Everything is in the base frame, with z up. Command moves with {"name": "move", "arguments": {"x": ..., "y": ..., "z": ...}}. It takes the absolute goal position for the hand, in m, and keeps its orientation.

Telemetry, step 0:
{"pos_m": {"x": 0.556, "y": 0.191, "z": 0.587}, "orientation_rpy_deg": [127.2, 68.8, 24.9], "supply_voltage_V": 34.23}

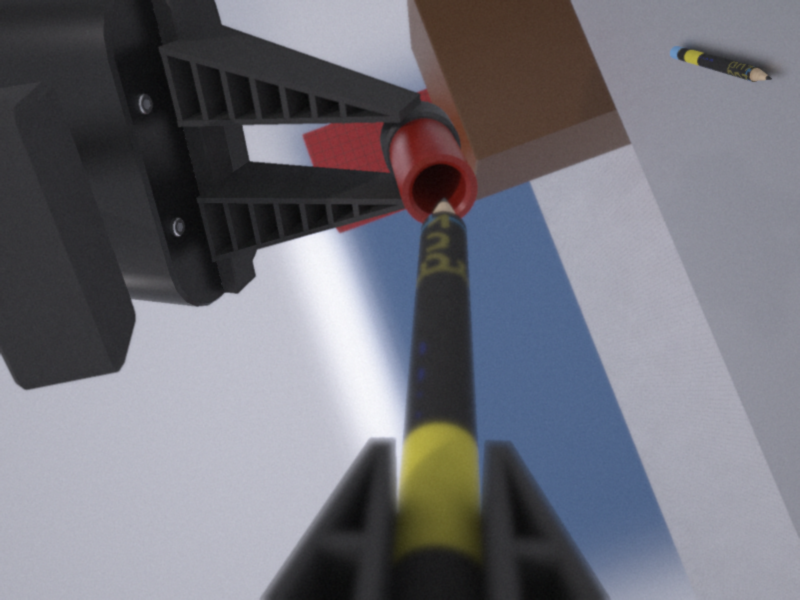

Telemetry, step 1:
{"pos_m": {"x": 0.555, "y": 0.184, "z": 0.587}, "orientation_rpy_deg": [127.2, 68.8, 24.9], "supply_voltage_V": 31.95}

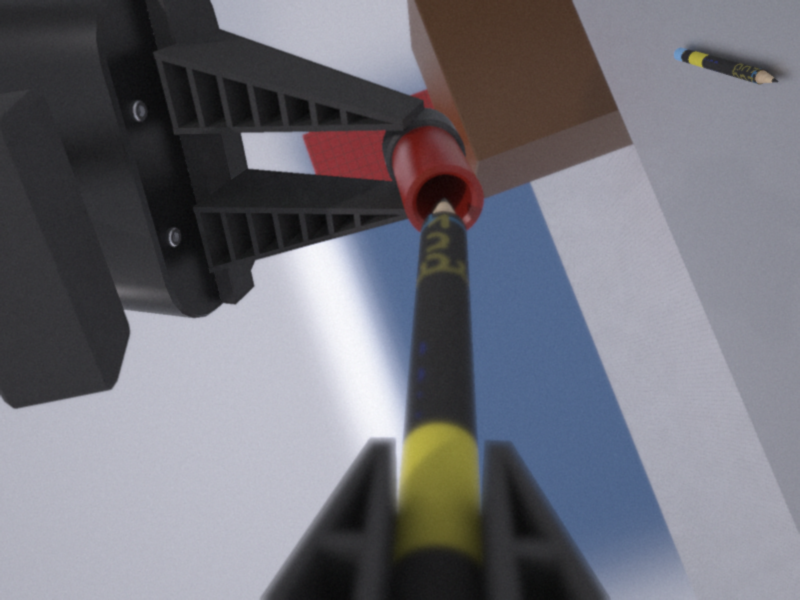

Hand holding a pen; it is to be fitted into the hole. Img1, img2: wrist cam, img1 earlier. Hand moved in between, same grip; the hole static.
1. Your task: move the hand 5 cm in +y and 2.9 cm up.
{"name": "move", "arguments": {"x": 0.555, "y": 0.234, "z": 0.616}}

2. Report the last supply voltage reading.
31.95 V

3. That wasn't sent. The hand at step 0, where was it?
{"x": 0.556, "y": 0.191, "z": 0.587}

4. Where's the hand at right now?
{"x": 0.555, "y": 0.184, "z": 0.587}
